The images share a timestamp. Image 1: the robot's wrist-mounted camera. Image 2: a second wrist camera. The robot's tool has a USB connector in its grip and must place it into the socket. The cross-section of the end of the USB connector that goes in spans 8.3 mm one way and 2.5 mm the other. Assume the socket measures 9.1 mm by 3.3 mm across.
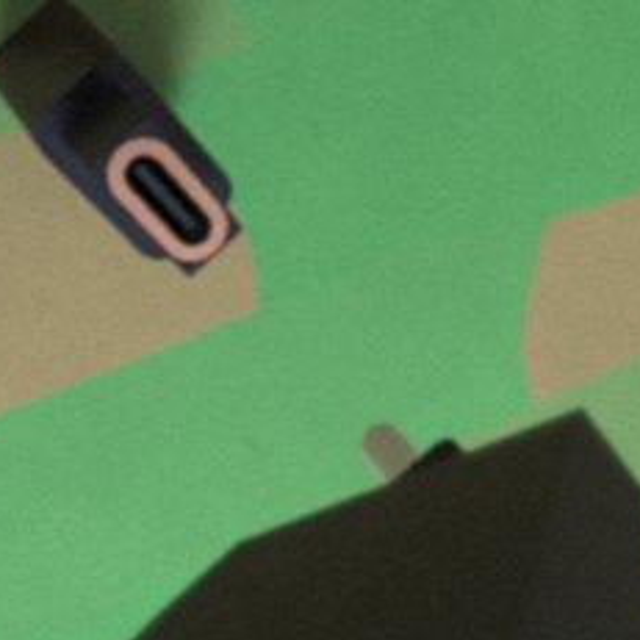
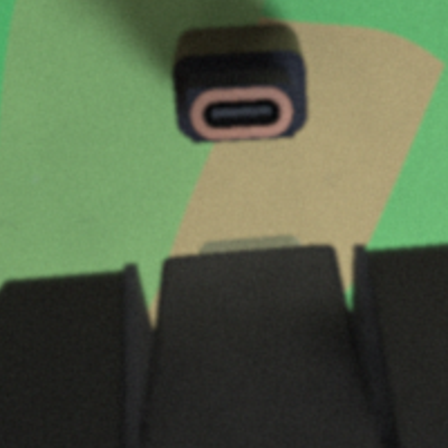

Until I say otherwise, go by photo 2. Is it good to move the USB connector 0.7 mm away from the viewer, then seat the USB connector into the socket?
Yes. It's already straight, so go ahead.
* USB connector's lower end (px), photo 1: (405,466)
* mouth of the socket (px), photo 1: (169,201)
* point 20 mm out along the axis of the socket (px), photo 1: (260,310)
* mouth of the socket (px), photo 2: (241,113)
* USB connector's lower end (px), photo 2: (249,251)
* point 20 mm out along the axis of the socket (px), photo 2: (245,169)
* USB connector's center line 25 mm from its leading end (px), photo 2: (259,421)
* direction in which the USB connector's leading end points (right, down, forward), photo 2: [-0.05, -0.51, 0.86]
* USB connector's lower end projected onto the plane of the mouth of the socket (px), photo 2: (240,107)
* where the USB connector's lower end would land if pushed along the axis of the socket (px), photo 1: (175,195)
